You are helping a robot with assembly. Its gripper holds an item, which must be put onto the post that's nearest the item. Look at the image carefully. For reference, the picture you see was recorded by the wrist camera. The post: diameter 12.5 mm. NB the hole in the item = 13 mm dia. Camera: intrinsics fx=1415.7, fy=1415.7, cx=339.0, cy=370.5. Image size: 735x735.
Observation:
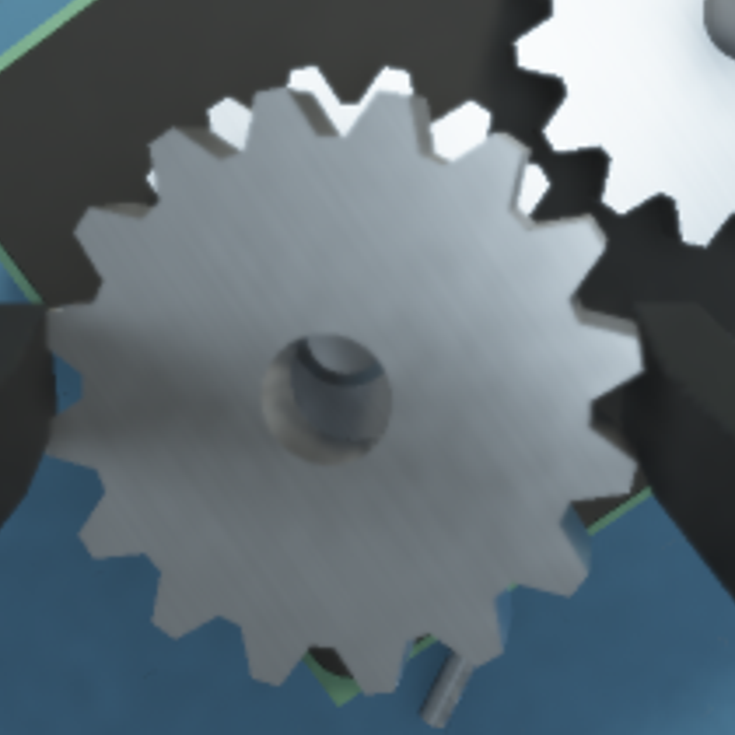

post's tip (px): (347, 333)
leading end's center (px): (350, 379)
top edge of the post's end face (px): (347, 293)
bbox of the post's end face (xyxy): [306, 293, 387, 373]
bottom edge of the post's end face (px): (347, 373)
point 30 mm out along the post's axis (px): (349, 382)
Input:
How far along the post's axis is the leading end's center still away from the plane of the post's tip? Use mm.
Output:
Hard to tell from nearly end-on: probably 0 to 11 mm. A side view would help.
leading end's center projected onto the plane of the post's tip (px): (349, 367)
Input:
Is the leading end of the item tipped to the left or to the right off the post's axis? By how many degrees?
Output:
12 degrees right
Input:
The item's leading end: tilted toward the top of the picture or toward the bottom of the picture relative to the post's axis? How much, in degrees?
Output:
0 degrees
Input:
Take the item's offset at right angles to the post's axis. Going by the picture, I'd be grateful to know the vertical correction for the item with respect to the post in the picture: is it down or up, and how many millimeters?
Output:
Up, 3.7 mm
